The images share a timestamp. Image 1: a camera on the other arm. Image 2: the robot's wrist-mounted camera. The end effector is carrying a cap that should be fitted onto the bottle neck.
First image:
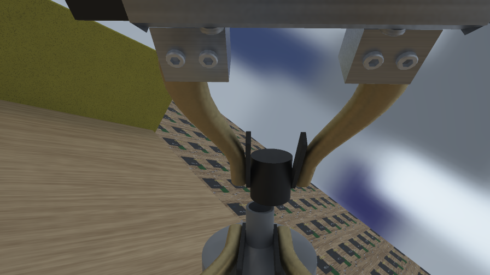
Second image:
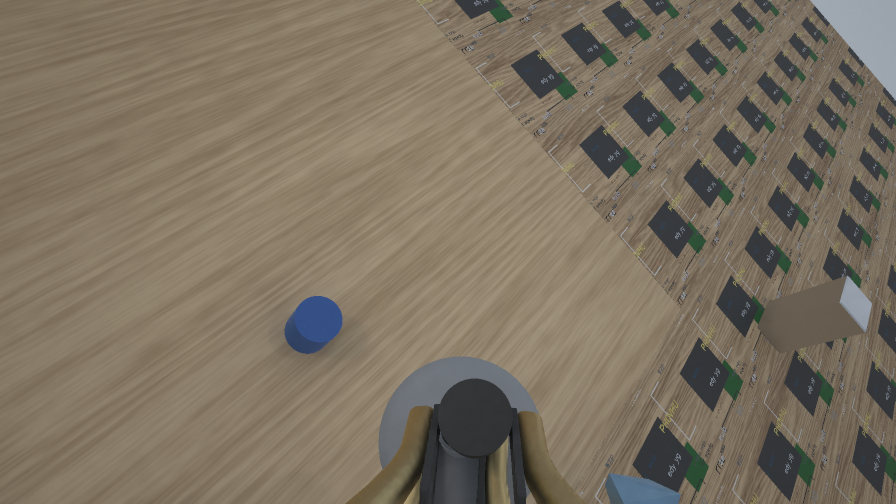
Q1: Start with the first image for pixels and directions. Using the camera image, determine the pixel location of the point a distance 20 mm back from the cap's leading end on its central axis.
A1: (271, 155)

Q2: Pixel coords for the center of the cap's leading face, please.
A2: (270, 196)

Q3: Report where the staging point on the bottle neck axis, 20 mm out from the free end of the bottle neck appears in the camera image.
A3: (261, 165)

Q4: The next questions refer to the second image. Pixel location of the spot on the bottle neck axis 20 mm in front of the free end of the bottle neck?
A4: (457, 419)

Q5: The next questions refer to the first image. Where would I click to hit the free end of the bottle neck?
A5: (260, 206)

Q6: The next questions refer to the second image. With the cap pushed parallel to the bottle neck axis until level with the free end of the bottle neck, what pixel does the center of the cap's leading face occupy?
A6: (474, 425)

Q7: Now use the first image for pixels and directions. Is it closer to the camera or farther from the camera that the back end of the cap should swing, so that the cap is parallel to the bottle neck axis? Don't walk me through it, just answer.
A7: Farther

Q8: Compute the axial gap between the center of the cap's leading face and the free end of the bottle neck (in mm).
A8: 4.7 mm

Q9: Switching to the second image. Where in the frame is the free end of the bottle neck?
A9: (459, 429)

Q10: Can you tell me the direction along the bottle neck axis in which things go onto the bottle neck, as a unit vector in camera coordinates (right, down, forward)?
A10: [0.04, 0.43, 0.90]

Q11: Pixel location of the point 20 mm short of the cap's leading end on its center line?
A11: (475, 416)

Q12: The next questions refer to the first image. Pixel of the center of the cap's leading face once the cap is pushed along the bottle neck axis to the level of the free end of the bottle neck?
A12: (269, 205)

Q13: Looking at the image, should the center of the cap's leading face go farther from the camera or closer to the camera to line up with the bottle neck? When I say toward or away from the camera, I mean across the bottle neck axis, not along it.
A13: Closer

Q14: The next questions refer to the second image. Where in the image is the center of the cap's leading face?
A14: (474, 423)

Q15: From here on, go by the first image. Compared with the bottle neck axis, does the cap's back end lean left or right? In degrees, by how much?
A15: 0°

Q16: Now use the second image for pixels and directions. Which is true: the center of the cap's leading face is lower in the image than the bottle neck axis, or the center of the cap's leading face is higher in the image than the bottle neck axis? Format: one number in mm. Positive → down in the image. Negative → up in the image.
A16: -0.9
